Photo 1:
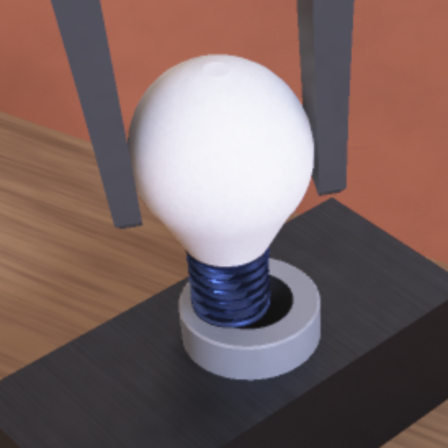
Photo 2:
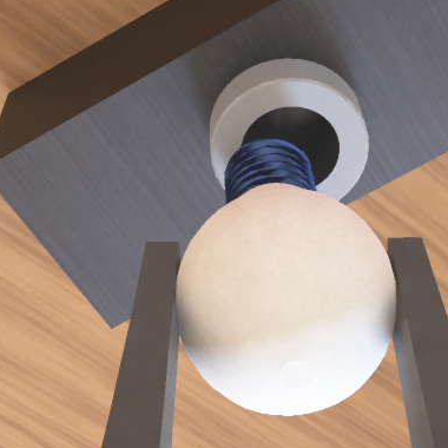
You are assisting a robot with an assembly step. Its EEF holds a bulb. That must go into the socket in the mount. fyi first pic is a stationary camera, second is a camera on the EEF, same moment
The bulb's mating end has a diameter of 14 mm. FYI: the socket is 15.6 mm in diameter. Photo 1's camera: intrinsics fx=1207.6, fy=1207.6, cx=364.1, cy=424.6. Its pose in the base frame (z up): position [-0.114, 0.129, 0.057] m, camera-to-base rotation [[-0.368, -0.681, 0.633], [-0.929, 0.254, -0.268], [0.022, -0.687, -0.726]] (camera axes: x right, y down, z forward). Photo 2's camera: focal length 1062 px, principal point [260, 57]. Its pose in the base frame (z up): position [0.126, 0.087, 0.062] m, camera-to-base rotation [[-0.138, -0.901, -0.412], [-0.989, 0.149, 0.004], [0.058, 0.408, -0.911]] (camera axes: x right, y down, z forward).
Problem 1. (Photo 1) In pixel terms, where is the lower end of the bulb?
[231, 303]
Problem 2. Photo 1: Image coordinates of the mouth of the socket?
[249, 299]
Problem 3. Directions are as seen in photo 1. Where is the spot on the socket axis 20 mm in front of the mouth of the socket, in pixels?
[243, 207]
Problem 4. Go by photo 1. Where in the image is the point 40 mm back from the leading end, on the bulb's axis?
[218, 100]
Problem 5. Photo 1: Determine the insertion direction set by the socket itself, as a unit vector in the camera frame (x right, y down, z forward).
[-0.02, 0.69, 0.73]
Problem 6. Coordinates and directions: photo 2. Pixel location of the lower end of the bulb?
[267, 174]
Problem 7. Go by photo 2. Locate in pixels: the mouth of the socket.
[290, 150]
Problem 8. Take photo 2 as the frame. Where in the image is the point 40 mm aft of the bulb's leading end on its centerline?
[292, 344]
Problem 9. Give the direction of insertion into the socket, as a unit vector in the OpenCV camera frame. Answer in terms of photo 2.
[-0.06, -0.41, 0.91]
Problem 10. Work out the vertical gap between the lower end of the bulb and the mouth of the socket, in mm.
2.2 mm
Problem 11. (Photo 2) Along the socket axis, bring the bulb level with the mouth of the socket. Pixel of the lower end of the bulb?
[267, 167]
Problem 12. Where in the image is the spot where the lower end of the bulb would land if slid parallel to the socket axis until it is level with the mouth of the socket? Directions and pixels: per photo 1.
[231, 313]
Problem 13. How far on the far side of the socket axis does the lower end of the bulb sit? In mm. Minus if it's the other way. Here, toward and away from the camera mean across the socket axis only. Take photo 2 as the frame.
2.3
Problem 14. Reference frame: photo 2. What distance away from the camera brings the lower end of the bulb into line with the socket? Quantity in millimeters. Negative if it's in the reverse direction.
-2.3
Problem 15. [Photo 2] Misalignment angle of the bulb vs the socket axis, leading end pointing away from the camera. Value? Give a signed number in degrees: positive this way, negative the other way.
-1
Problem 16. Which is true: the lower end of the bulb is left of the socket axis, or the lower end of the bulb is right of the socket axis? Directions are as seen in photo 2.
Left
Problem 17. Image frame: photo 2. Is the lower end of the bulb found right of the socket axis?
No
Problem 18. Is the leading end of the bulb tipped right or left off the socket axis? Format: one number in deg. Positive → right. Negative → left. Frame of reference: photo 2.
0
